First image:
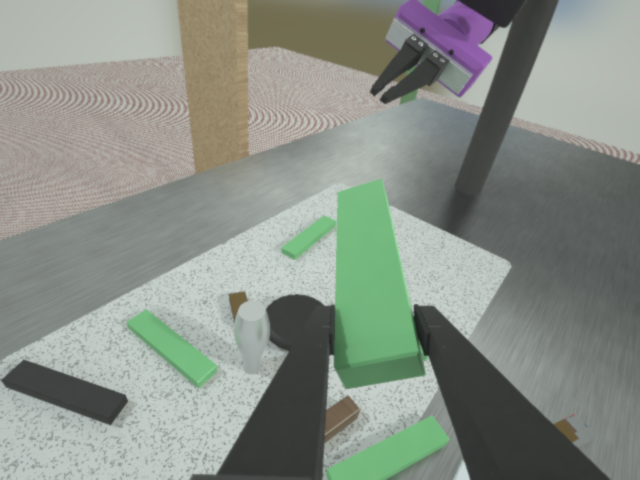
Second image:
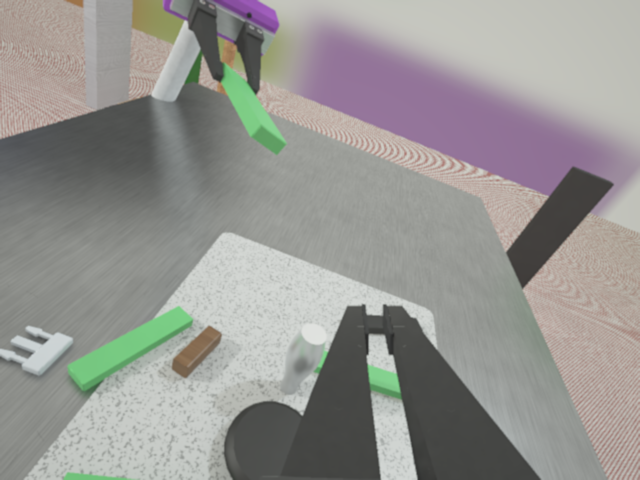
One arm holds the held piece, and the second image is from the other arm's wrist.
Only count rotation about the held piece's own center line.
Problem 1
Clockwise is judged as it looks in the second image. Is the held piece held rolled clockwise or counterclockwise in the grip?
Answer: Clockwise
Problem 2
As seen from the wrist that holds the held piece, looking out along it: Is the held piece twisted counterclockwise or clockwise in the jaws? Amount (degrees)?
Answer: Counterclockwise, 17.1°
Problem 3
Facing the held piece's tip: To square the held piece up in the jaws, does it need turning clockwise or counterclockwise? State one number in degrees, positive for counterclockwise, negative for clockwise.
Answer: +17.1
